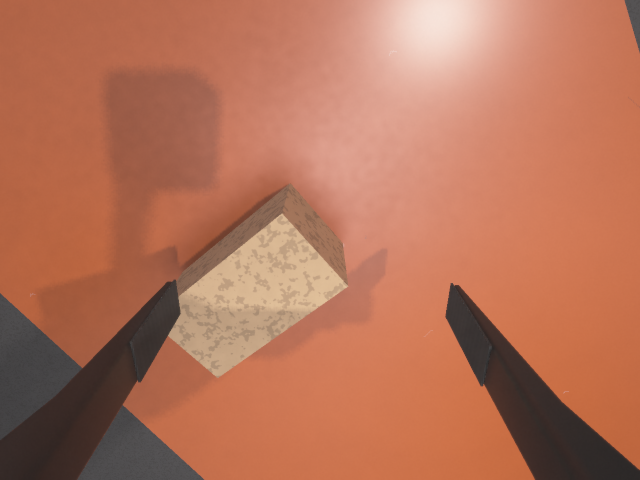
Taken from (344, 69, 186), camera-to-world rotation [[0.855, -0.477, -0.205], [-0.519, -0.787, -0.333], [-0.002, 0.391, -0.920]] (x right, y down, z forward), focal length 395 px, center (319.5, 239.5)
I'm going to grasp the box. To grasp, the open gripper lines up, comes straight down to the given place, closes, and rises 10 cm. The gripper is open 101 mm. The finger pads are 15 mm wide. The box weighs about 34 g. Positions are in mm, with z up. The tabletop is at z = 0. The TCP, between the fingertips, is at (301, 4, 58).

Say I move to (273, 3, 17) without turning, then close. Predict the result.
It's held firmly, and lifts cleanly.
